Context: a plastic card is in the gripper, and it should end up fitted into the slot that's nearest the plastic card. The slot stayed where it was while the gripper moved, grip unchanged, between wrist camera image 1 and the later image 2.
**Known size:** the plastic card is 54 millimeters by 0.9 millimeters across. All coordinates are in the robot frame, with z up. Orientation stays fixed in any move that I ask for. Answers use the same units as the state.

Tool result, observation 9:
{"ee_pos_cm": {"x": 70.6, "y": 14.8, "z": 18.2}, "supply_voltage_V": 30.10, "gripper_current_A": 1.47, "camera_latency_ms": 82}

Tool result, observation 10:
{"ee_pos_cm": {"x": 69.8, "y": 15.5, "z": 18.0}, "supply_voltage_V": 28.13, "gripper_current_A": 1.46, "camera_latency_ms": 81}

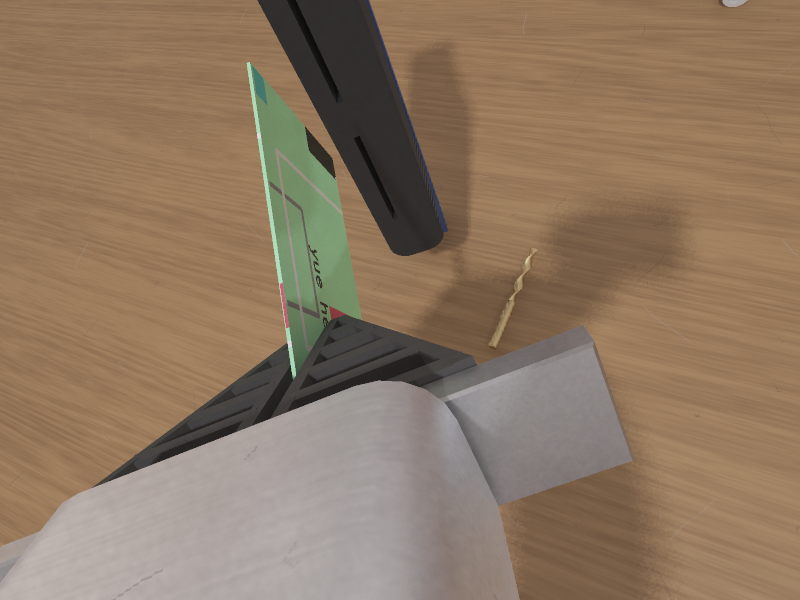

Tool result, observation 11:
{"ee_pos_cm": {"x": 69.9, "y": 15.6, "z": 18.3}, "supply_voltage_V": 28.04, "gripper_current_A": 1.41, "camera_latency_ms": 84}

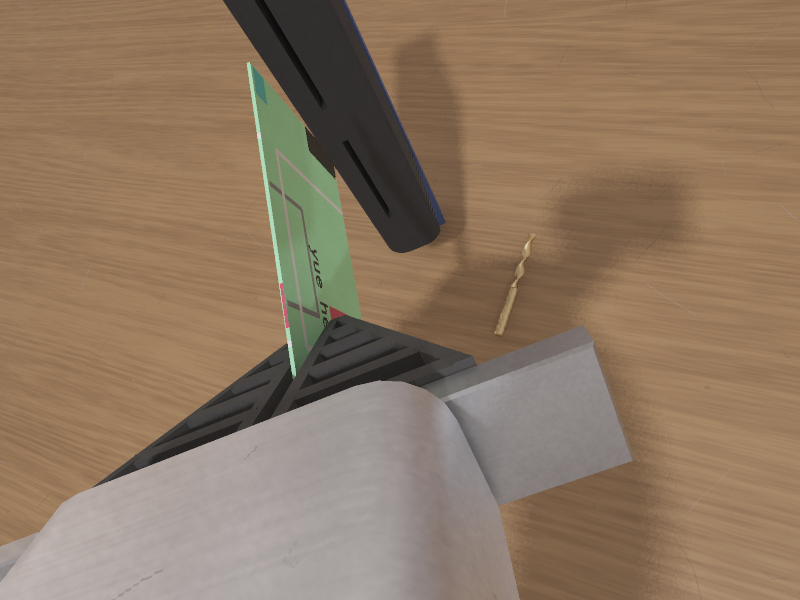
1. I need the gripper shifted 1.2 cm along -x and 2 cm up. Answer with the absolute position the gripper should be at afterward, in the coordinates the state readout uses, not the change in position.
{"x": 68.7, "y": 15.6, "z": 20.3}
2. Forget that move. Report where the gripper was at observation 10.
{"x": 69.8, "y": 15.5, "z": 18.0}
